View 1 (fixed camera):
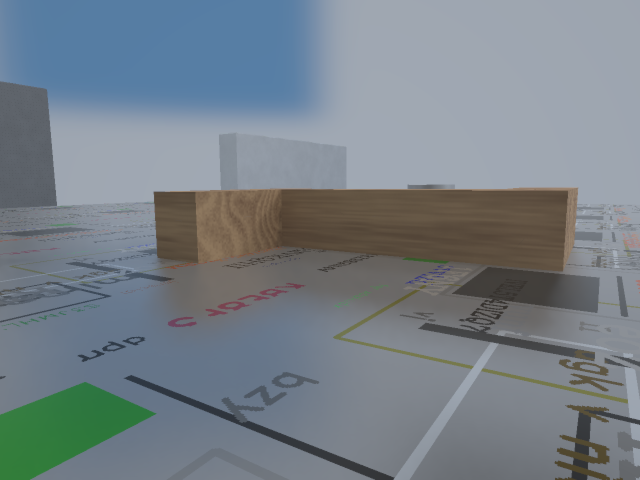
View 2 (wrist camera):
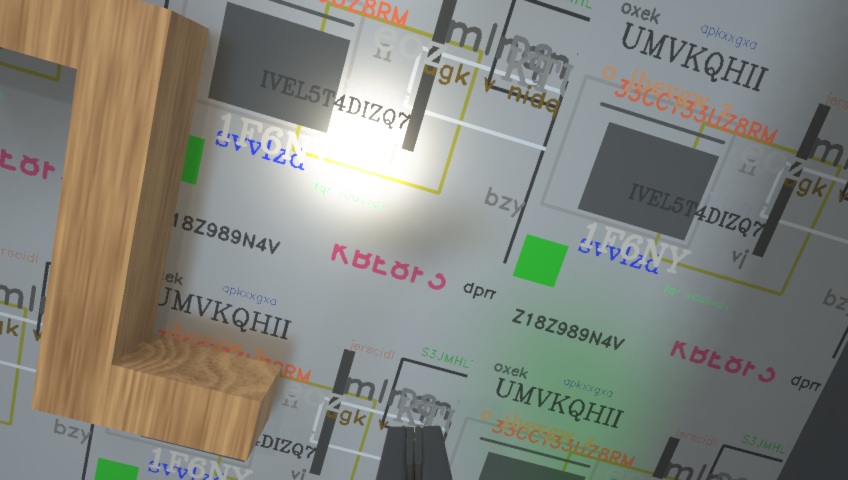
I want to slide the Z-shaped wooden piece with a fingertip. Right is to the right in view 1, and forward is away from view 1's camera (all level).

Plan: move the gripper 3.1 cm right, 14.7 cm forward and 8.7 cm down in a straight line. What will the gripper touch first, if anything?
The Z-shaped wooden piece
